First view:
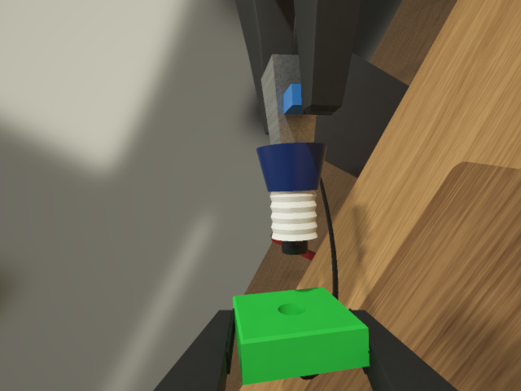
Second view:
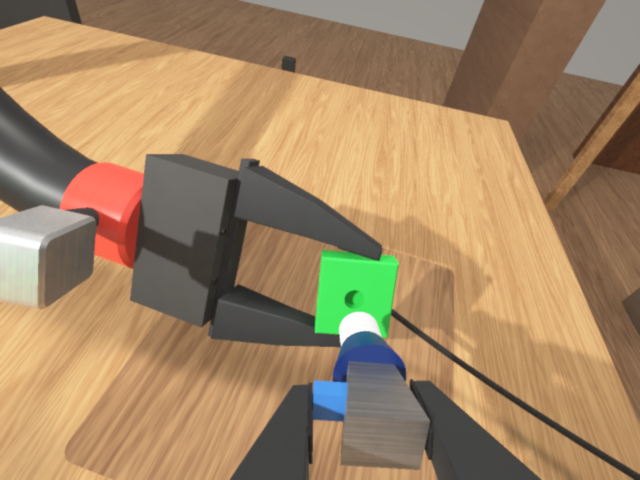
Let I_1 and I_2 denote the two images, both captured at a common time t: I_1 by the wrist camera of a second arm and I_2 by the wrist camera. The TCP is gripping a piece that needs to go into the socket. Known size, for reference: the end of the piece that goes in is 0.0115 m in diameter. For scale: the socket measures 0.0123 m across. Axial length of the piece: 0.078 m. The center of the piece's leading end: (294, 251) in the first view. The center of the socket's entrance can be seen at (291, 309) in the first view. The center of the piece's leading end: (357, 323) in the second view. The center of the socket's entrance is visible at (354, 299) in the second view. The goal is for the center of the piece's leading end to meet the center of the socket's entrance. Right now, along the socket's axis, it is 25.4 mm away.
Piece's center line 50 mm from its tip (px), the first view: (290, 136)
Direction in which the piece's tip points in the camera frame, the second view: [-0.01, -0.27, 0.96]
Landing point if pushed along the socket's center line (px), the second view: (352, 303)
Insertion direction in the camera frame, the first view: [0.04, 1.00, 0.04]

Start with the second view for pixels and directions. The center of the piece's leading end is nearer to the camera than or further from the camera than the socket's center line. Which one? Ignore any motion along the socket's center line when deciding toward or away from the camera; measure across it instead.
Further

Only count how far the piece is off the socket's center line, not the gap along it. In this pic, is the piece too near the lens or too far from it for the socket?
Too far
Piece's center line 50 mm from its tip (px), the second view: (371, 385)

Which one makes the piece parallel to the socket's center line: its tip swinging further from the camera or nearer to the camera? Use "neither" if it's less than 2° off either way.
neither
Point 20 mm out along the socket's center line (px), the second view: (358, 315)
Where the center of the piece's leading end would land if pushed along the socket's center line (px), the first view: (297, 309)
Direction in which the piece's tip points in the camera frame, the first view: [0.04, 1.00, 0.04]
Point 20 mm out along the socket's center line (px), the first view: (290, 264)

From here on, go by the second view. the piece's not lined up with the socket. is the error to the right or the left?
to the left

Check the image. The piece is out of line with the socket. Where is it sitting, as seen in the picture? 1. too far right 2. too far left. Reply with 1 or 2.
2
